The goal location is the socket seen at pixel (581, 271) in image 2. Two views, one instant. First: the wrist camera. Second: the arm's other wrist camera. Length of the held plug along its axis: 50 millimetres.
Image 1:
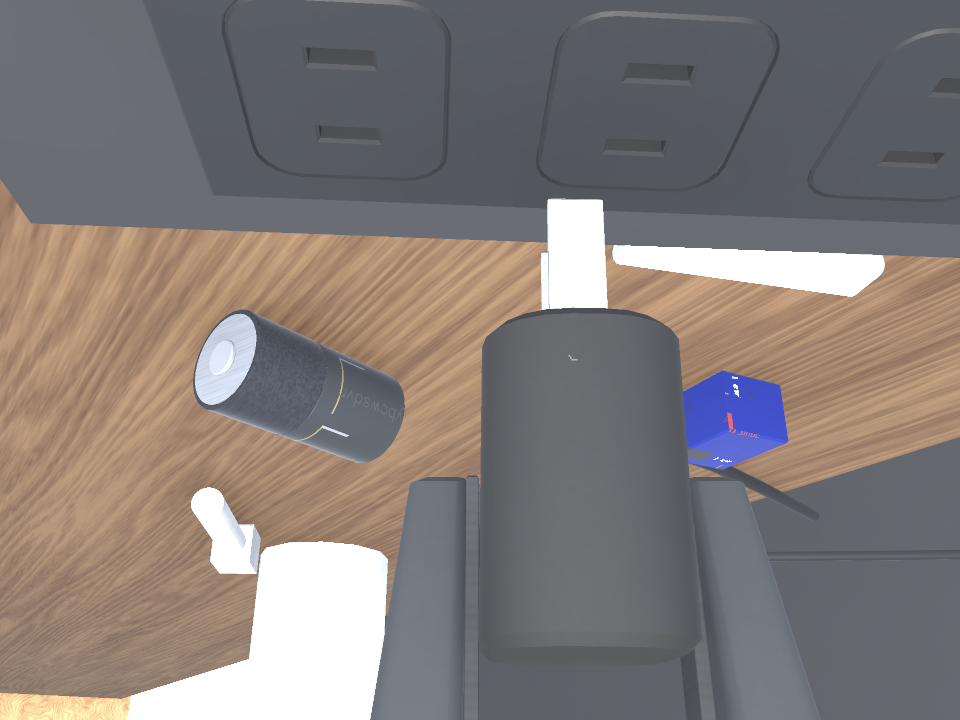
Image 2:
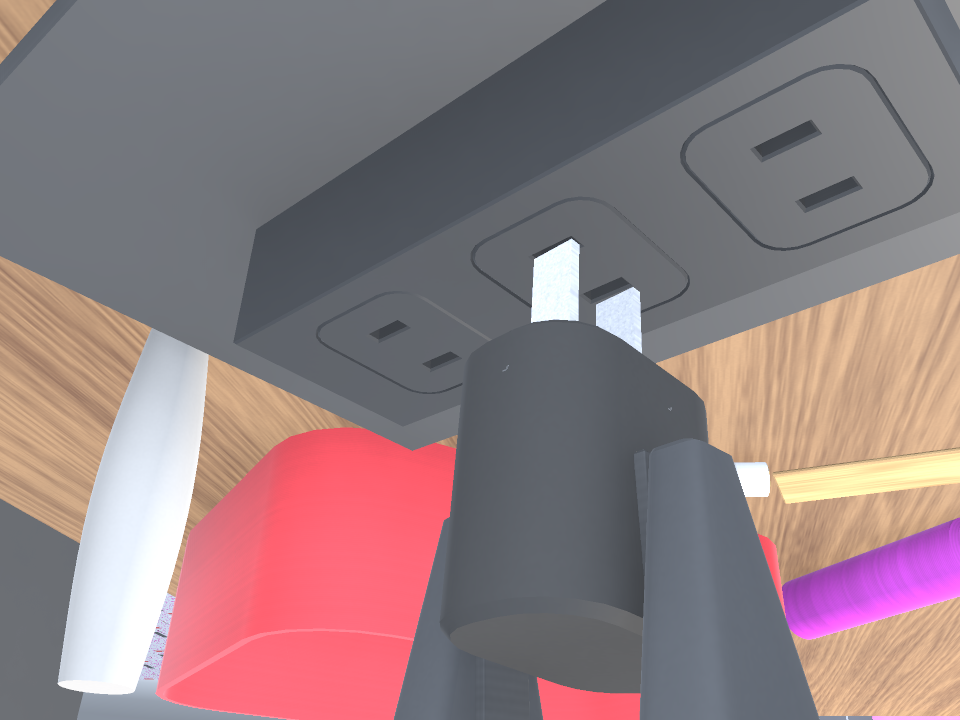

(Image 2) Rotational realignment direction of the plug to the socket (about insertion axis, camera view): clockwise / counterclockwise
clockwise

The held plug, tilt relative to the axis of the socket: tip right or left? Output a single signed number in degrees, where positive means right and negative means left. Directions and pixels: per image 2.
2

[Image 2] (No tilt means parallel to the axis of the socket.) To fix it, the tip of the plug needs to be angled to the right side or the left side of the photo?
It needs to be angled to the left side.

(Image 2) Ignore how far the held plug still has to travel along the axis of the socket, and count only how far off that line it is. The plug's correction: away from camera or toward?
Away from the camera.

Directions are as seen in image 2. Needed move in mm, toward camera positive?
-12.9 mm

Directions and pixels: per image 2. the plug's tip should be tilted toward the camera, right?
yes

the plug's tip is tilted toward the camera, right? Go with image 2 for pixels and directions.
no

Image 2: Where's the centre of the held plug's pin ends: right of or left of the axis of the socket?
right

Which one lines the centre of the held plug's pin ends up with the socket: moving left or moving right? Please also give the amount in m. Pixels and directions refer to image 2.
left, 0.0009 m
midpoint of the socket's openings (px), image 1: (647, 113)
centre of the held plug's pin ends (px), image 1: (569, 228)
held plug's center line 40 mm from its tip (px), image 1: (579, 559)
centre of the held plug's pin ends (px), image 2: (587, 273)
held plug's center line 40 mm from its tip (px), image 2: (585, 565)
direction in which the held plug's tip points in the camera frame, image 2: [0.07, -0.83, 0.55]
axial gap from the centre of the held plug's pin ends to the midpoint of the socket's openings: 0.0097 m
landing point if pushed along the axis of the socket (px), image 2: (586, 216)
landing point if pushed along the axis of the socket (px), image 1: (566, 163)

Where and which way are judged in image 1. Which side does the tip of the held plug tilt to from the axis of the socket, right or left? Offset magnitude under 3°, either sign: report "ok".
ok

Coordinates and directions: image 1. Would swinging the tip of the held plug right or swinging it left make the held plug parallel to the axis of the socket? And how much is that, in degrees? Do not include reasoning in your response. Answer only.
left, 1°
